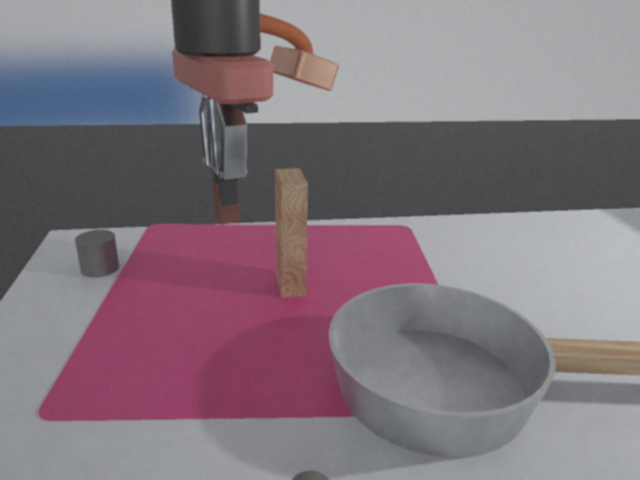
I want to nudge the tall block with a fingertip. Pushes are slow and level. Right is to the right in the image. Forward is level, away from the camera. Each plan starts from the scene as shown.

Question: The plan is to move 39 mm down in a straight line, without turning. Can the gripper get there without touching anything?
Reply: Yes

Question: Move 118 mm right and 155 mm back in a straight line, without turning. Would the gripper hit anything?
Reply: No
